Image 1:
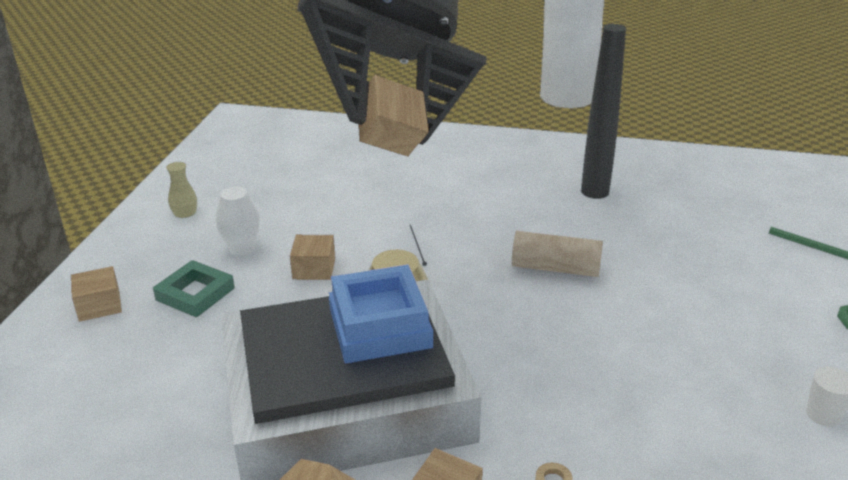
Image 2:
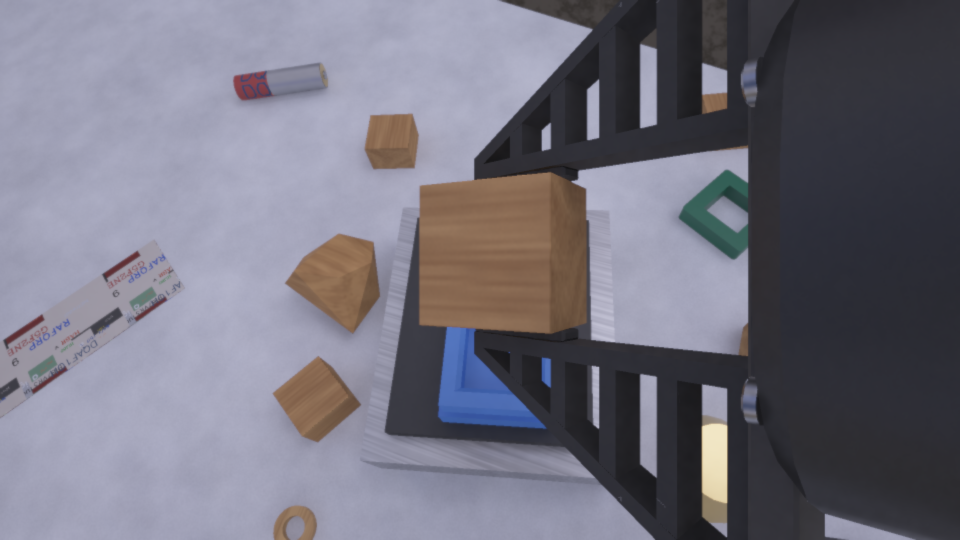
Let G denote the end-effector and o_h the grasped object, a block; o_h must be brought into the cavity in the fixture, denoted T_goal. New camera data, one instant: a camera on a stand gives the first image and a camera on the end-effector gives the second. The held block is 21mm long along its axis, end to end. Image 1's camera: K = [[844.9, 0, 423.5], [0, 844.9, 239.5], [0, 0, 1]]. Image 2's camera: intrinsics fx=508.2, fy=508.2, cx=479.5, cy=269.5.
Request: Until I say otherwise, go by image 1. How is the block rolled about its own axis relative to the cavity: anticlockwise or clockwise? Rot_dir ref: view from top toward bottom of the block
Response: Clockwise
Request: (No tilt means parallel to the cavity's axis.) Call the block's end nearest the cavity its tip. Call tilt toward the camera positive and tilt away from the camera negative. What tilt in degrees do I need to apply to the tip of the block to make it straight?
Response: +20°
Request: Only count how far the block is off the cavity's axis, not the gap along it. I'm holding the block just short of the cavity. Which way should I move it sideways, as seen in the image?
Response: Left.
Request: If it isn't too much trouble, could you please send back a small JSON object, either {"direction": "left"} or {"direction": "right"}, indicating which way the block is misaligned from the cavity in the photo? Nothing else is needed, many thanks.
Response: {"direction": "right"}
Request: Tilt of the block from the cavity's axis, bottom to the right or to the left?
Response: Left
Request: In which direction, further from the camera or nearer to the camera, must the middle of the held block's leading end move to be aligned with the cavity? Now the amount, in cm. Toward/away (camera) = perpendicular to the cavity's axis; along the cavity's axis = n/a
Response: 1.3 cm nearer
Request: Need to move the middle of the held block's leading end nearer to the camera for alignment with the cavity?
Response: Yes
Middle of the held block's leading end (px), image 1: [382, 129]
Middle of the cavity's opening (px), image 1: [378, 293]
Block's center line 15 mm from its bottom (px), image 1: [395, 111]
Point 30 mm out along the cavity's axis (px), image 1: [376, 250]
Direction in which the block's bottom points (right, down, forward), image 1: [-0.50, 0.55, 0.67]
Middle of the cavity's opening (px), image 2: [501, 350]
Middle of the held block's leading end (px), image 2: [525, 256]
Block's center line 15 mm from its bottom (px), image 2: [495, 255]
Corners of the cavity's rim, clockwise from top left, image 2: [467, 312], [541, 315], [539, 390], [460, 386]
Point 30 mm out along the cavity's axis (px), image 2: [497, 324]
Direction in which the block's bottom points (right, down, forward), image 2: [0.49, 0.00, 0.87]
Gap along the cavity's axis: 9.8 cm
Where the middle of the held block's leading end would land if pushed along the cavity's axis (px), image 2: [528, 371]
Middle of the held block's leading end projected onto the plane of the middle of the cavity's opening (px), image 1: [387, 280]
